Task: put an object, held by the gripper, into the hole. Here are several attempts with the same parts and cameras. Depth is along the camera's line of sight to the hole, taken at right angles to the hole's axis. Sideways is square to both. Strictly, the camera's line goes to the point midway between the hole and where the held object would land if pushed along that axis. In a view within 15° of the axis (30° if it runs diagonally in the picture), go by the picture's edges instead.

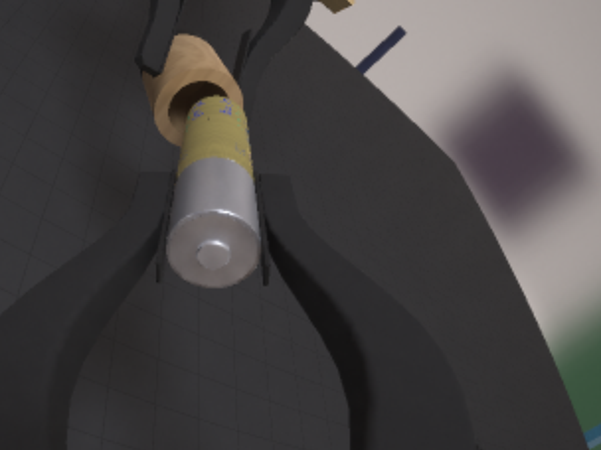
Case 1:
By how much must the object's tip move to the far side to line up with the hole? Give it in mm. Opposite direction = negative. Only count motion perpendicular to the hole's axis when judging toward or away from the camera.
-5

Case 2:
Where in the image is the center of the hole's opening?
(199, 109)

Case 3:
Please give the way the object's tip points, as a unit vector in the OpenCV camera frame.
[0.02, -0.48, 0.88]

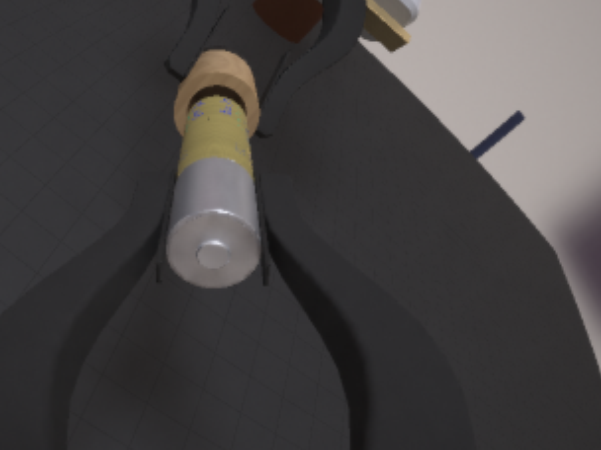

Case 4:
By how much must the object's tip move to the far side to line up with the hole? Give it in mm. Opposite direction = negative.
0

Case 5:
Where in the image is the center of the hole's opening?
(216, 113)

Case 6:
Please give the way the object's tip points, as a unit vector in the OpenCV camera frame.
[0.02, -0.48, 0.88]

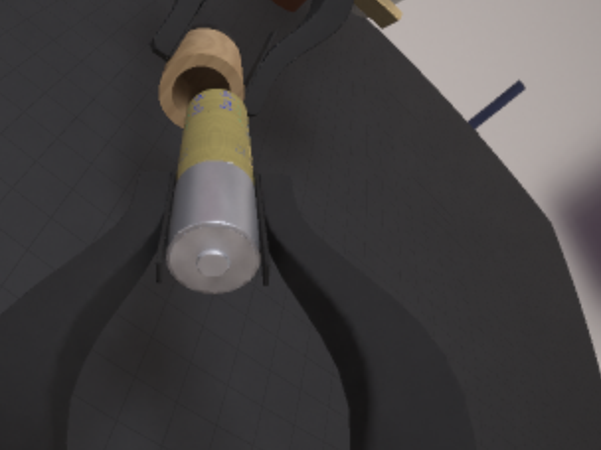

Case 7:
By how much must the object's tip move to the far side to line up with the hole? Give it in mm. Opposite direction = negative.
-2

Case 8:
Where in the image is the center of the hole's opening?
(201, 94)

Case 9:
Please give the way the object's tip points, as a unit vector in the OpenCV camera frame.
[0.02, -0.54, 0.84]

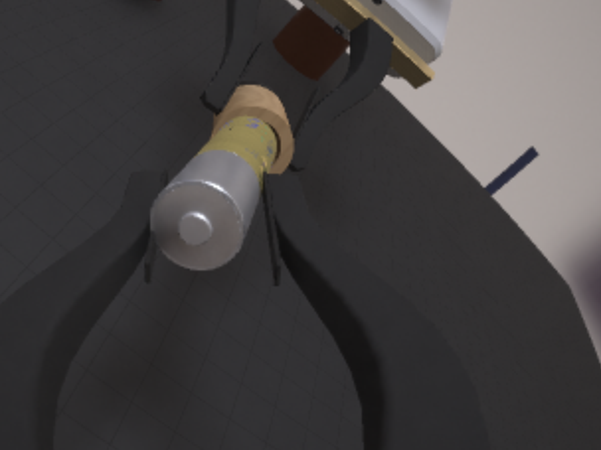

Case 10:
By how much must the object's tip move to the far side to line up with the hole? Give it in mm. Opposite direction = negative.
4

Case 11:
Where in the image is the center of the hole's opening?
(252, 146)

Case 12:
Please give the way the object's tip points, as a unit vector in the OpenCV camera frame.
[0.21, -0.31, 0.93]

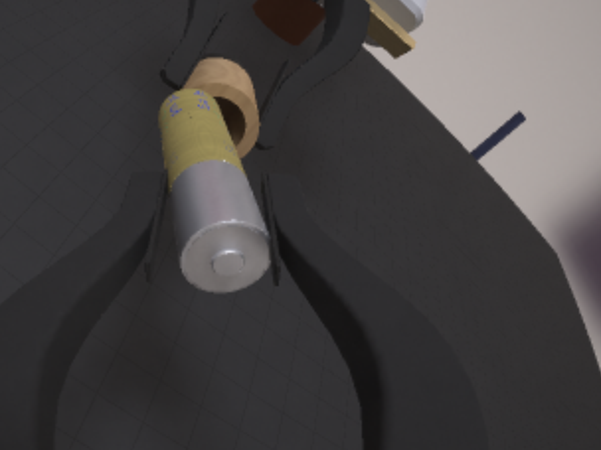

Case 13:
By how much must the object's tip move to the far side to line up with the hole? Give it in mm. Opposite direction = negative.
3

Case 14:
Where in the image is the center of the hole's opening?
(214, 125)

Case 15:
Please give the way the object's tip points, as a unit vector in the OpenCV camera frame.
[-0.15, -0.54, 0.83]

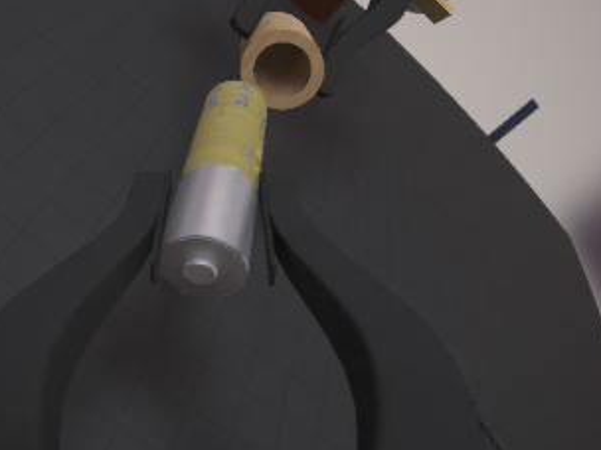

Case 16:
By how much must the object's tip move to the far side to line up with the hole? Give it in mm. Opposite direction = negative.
-4

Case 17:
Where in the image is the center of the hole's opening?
(282, 70)

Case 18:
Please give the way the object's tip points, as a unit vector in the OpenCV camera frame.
[0.14, -0.61, 0.78]

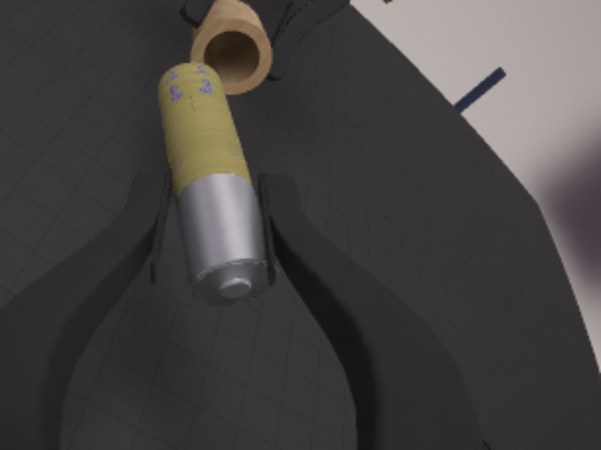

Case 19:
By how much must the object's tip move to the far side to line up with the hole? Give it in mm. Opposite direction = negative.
1

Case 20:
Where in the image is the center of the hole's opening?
(231, 57)

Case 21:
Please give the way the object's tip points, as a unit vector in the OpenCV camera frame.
[-0.17, -0.74, 0.65]

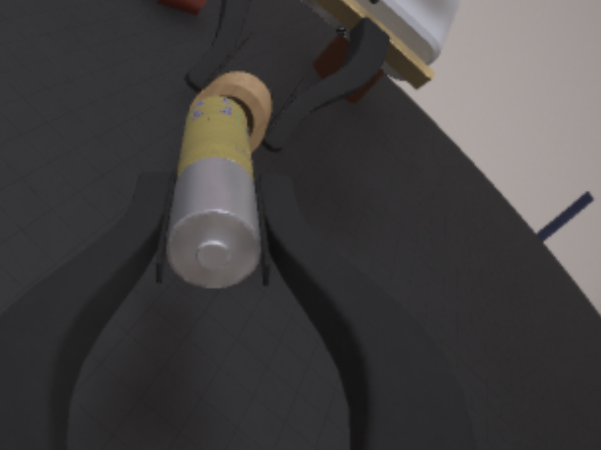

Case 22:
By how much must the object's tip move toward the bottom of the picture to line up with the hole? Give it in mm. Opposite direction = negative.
5

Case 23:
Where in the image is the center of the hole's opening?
(226, 122)

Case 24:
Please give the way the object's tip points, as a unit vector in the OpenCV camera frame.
[0.02, -0.48, 0.88]
